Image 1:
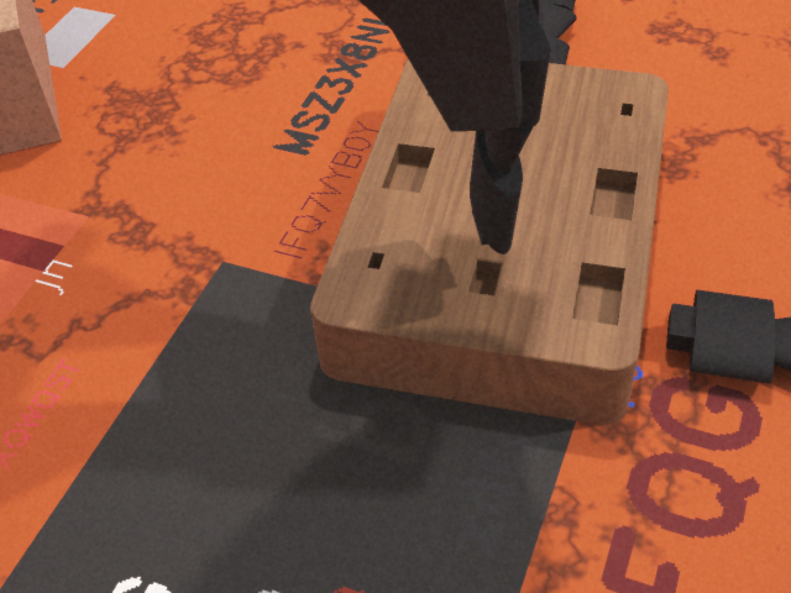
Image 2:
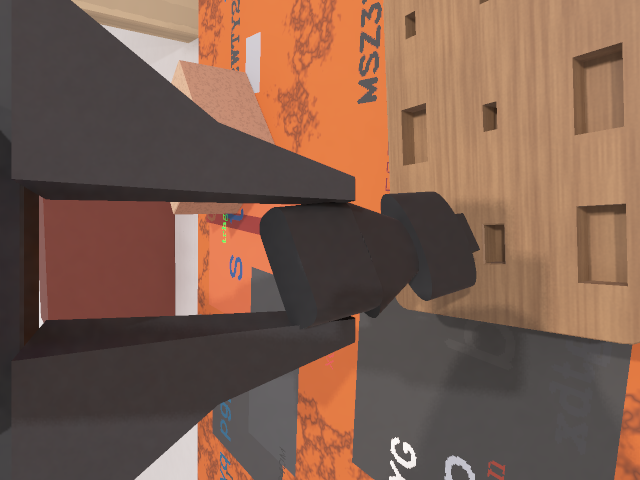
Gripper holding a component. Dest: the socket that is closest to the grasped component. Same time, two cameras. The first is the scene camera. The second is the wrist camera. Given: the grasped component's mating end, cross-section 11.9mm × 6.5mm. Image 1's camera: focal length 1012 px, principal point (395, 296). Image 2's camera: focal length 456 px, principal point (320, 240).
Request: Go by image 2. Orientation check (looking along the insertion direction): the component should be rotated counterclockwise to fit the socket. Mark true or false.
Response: False

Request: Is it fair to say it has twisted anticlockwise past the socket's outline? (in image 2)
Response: Yes

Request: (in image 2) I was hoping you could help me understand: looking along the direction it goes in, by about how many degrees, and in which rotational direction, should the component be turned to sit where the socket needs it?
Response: 23° clockwise

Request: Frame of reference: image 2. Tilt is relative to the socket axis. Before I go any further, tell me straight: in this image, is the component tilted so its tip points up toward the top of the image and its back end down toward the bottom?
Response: Yes

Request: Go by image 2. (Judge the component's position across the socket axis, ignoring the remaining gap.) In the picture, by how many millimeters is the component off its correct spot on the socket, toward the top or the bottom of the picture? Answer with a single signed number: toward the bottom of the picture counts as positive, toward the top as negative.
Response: -3.4 mm

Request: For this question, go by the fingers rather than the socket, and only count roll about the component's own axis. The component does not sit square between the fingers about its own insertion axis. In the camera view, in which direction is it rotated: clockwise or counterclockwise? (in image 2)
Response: Counterclockwise

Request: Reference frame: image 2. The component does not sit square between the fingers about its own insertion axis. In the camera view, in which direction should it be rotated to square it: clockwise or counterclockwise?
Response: Clockwise

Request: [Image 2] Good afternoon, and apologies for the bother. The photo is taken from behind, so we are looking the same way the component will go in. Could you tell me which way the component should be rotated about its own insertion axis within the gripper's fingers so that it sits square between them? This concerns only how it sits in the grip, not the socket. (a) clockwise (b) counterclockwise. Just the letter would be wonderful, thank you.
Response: a

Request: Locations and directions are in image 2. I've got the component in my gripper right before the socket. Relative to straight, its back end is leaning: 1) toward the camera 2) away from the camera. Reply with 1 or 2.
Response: 1
